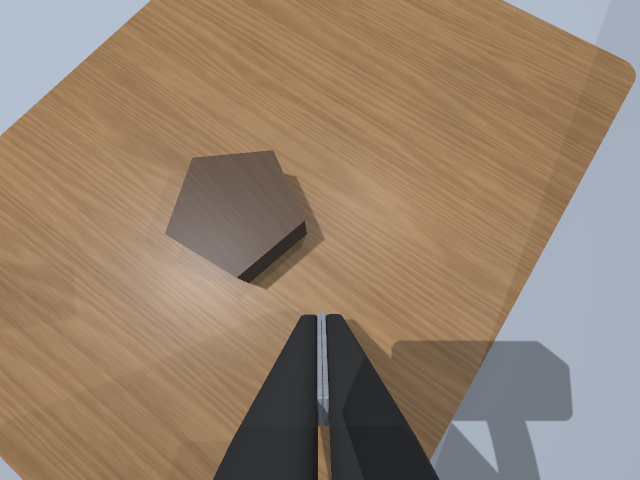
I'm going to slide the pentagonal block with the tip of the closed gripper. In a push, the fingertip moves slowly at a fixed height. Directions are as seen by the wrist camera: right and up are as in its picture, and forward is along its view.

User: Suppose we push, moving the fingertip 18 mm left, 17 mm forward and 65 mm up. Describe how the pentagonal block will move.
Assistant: It slides, and turns counterclockwise by about 45° (seen from above).

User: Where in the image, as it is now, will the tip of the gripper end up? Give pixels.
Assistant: (282, 174)

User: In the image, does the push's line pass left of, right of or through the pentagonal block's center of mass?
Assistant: Right of it
